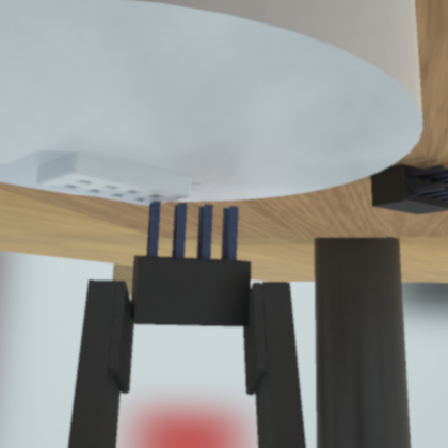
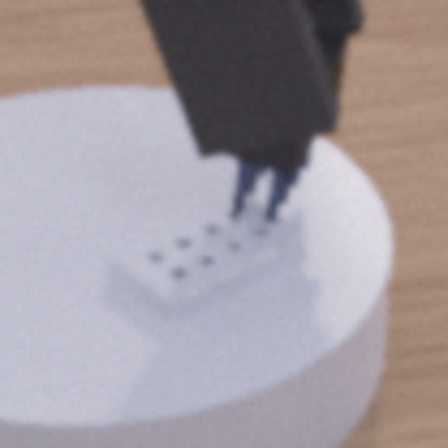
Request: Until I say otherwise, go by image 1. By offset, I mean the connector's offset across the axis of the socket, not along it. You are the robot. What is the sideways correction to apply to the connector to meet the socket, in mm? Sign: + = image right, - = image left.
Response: -15.1 mm
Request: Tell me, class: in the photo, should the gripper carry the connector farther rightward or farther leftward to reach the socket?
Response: It should carry it farther leftward.
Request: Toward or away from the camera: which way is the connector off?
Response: Away from the camera
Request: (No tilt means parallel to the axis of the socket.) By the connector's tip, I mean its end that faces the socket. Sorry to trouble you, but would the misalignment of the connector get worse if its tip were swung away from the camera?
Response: No
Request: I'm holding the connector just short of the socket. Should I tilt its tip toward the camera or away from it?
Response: Away from the camera.
